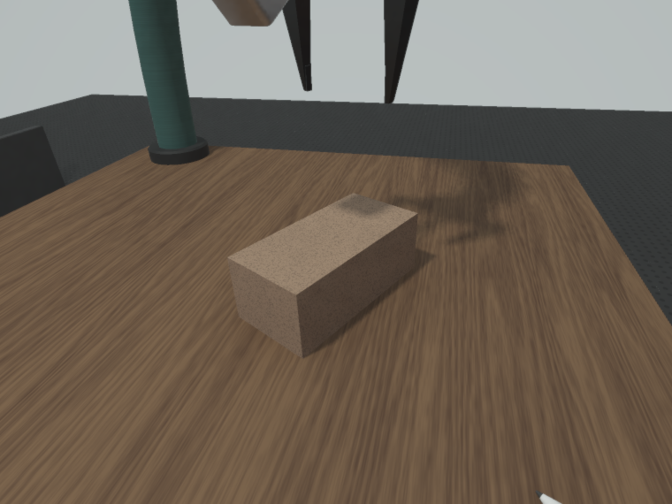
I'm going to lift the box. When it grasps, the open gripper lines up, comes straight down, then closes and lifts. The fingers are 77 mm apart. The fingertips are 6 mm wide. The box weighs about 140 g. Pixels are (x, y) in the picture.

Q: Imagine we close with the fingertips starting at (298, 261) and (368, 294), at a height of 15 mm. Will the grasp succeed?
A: Yes
